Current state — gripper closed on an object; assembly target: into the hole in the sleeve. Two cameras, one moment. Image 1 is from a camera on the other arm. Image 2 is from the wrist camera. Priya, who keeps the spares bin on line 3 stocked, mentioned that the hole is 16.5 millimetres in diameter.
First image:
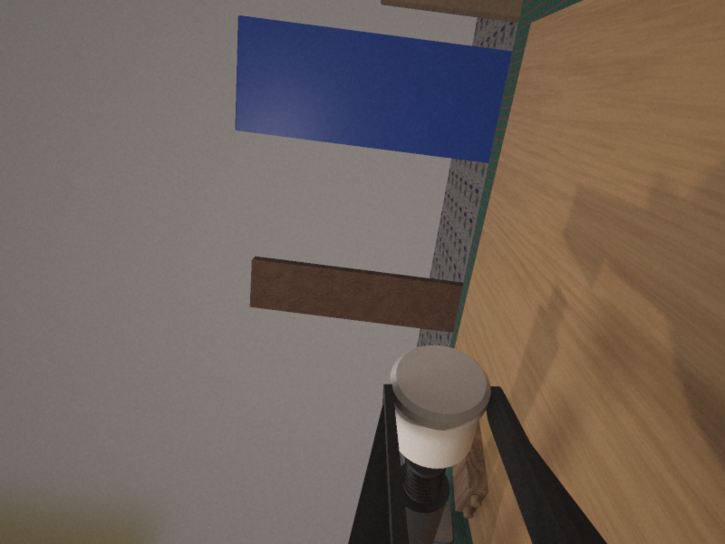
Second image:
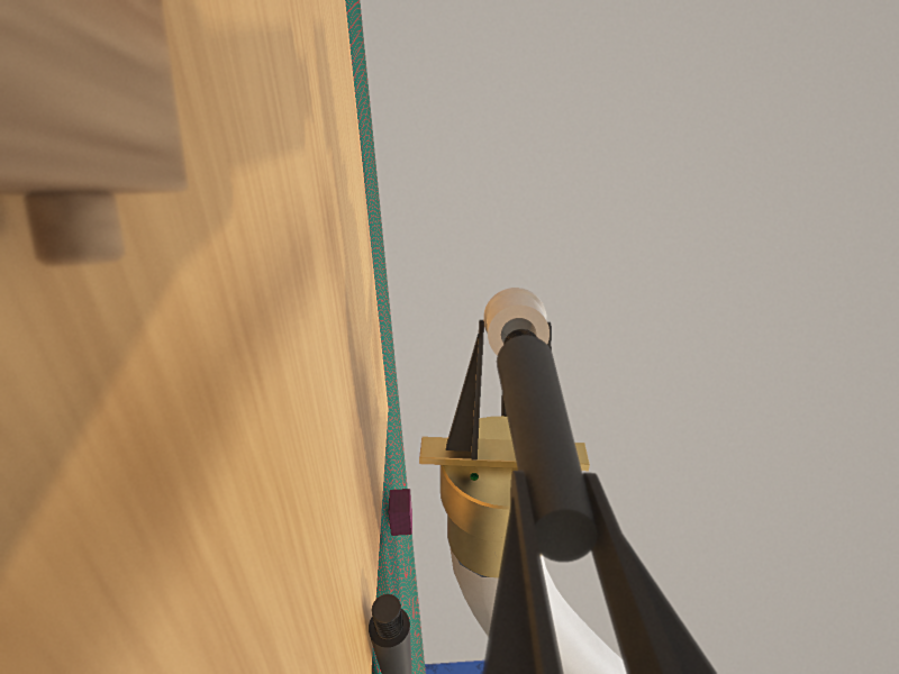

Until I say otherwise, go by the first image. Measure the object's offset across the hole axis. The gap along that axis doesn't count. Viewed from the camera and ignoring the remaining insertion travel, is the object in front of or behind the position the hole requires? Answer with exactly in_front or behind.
behind
